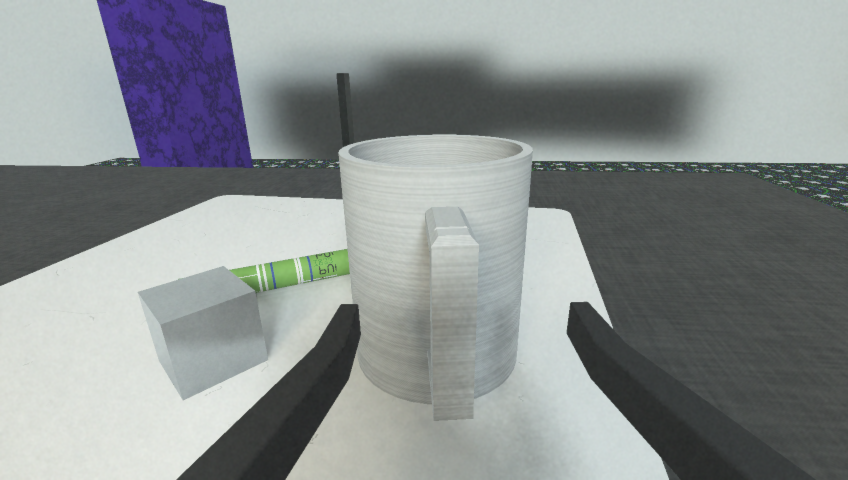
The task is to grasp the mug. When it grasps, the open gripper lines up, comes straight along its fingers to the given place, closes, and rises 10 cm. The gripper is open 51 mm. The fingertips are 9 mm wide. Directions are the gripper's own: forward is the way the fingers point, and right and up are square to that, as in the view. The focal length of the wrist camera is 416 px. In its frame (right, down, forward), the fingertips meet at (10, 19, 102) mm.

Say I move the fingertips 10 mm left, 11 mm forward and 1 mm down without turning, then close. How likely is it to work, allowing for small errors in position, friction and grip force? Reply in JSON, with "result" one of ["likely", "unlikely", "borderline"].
{"result": "borderline"}

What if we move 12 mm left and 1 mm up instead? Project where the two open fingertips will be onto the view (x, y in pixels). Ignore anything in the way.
(309, 317) and (517, 315)
